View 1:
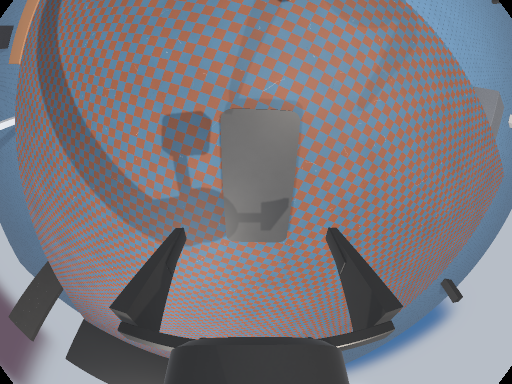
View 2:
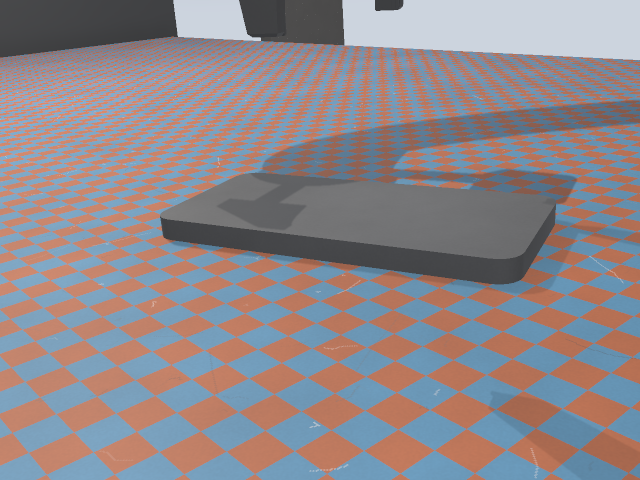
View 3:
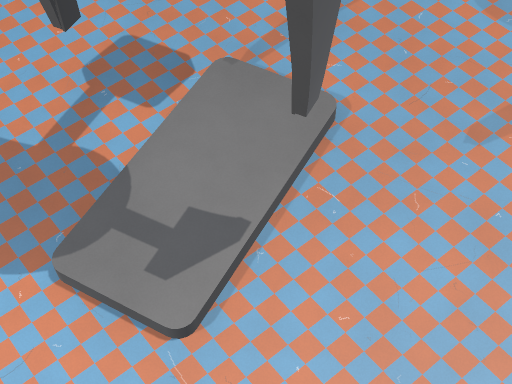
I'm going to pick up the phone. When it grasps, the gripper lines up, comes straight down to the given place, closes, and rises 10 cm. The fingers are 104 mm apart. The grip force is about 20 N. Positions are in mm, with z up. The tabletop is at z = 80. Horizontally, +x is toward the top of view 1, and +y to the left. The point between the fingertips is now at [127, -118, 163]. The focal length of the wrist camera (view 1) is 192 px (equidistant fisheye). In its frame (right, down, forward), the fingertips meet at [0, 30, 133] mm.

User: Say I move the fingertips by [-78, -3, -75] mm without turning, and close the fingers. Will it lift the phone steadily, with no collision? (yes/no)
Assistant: no
